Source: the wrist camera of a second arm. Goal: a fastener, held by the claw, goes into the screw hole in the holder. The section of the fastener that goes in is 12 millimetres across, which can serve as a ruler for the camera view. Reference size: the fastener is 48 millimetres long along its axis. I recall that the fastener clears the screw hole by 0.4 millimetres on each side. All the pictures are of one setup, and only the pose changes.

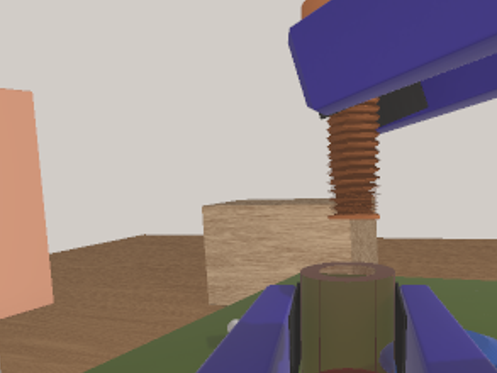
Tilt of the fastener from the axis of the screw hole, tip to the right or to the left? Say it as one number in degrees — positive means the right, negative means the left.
0
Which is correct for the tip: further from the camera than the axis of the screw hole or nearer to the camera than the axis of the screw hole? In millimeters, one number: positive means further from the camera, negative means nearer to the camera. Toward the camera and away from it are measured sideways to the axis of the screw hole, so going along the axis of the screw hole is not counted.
0.7
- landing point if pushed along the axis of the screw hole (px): [353, 270]
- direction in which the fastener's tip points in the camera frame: [0.01, 1.00, -0.02]

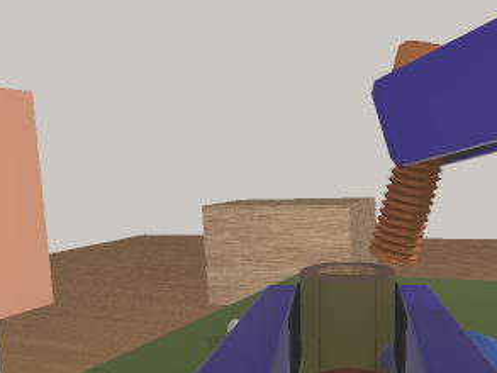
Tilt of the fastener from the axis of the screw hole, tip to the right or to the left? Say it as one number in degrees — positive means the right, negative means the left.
-15
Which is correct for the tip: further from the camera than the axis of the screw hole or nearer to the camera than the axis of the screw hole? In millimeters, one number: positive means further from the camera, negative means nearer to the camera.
8.7
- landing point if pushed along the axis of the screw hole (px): [391, 263]
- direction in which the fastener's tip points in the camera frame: [-0.25, 0.95, 0.19]

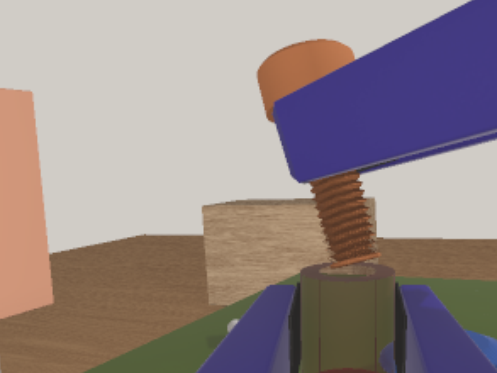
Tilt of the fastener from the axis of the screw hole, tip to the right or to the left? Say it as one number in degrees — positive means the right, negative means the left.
14
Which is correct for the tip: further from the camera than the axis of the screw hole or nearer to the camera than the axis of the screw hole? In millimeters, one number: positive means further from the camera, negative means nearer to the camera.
-0.7
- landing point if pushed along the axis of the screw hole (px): [356, 271]
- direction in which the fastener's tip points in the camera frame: [0.25, 0.96, -0.13]

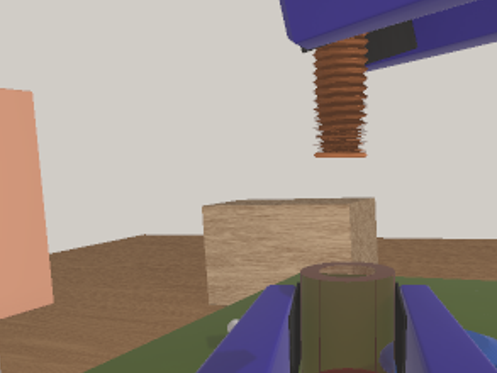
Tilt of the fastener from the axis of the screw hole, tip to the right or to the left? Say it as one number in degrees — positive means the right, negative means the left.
0
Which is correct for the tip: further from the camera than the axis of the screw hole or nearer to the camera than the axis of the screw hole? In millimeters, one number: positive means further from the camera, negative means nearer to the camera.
0.5
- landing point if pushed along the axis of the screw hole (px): [340, 270]
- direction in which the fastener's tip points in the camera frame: [0.00, 1.00, 0.09]

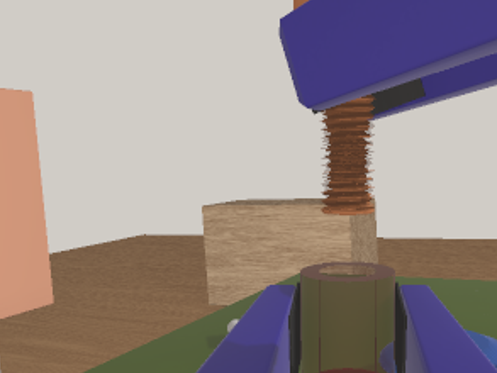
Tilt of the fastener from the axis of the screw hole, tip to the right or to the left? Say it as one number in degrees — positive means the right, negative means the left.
0
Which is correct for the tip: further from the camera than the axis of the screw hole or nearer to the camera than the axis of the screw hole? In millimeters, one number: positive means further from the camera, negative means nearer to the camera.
0.0
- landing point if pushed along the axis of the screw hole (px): [347, 270]
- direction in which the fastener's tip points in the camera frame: [0.00, 1.00, 0.09]

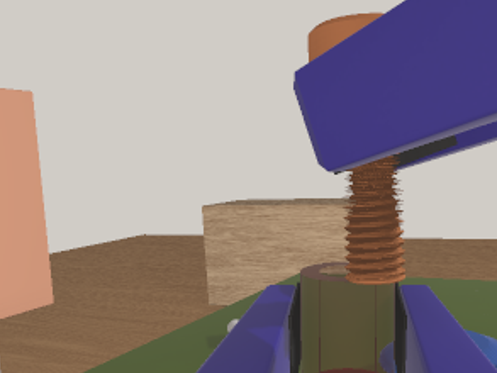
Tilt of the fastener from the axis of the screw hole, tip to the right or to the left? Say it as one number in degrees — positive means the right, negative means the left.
2
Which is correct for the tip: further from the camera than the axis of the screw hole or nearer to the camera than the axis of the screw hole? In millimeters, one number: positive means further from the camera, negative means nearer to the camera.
-13.5
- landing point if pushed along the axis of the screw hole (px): [375, 285]
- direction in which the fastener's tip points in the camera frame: [0.03, 1.00, 0.05]

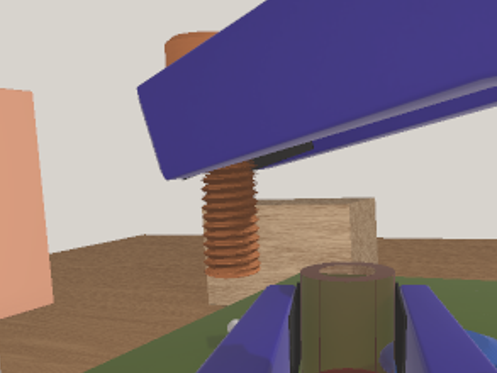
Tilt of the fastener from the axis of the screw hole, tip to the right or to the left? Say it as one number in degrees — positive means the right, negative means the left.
1
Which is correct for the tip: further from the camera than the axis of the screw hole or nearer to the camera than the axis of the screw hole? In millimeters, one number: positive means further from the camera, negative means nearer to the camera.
-1.0
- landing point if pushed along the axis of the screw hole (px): [233, 274]
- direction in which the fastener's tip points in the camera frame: [0.01, 0.99, 0.13]
